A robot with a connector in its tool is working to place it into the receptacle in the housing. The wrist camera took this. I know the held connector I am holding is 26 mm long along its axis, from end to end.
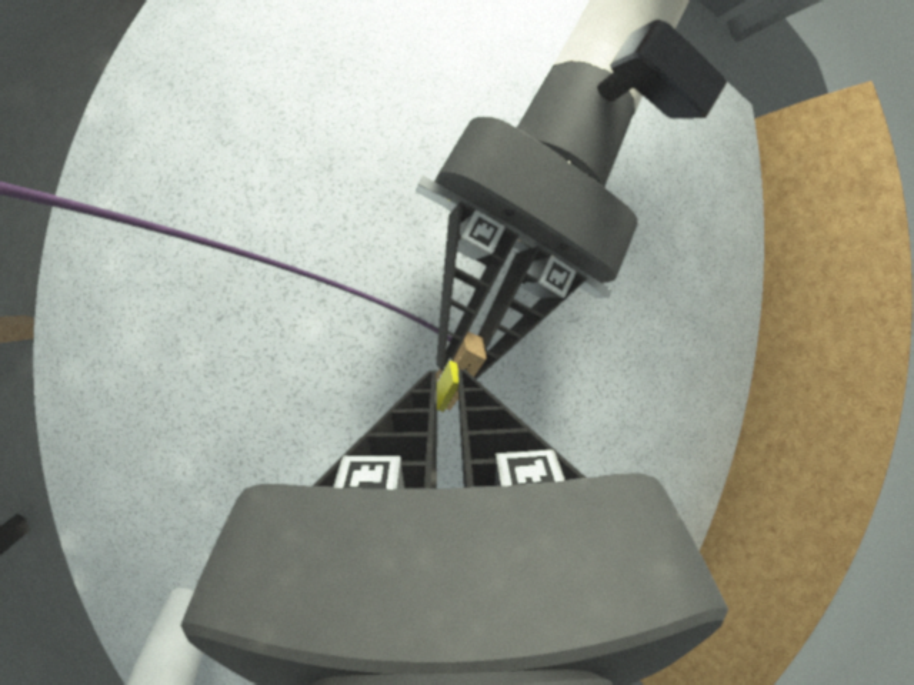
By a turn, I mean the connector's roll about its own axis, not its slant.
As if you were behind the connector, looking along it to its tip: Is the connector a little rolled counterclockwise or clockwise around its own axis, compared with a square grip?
clockwise
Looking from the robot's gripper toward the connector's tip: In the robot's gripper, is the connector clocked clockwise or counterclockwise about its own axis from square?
clockwise
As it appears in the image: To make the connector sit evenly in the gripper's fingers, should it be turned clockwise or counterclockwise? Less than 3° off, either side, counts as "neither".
counterclockwise
